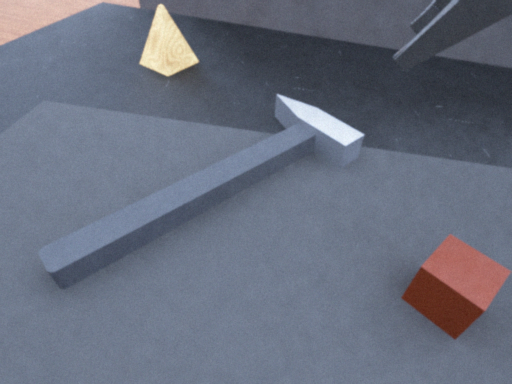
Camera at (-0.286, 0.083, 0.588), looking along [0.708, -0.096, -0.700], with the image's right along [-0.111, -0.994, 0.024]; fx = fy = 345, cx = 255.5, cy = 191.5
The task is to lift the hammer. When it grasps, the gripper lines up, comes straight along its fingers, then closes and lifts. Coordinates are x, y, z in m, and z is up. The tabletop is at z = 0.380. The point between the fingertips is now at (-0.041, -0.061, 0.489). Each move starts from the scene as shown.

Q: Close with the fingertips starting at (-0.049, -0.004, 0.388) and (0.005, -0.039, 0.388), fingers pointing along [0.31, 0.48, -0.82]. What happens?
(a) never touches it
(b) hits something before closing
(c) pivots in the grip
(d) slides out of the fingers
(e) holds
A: e

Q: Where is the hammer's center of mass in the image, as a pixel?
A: (305, 138)

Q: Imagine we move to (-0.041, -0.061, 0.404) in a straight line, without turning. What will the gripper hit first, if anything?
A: Nothing
